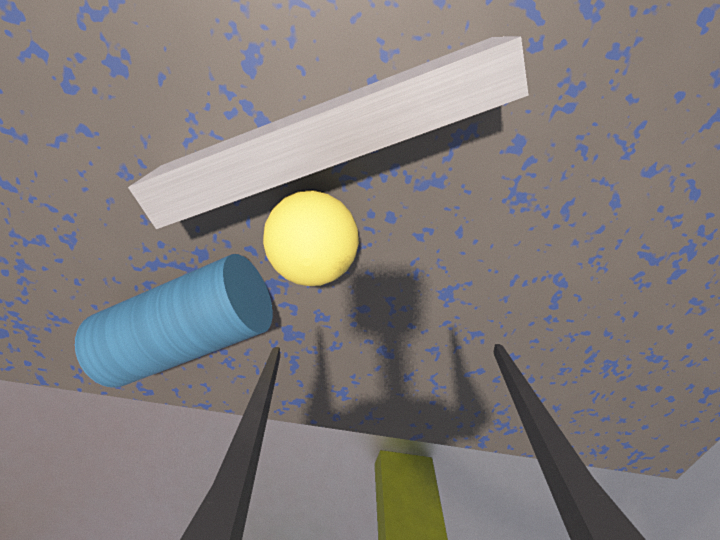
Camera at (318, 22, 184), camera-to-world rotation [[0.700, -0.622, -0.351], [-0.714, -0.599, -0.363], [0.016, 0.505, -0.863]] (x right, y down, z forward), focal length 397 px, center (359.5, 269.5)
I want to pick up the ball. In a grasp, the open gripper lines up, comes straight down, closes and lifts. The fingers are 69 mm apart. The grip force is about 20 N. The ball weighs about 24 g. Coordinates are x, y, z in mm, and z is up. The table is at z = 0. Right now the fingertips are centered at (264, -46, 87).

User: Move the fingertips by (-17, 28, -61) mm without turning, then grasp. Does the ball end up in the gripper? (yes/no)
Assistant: yes
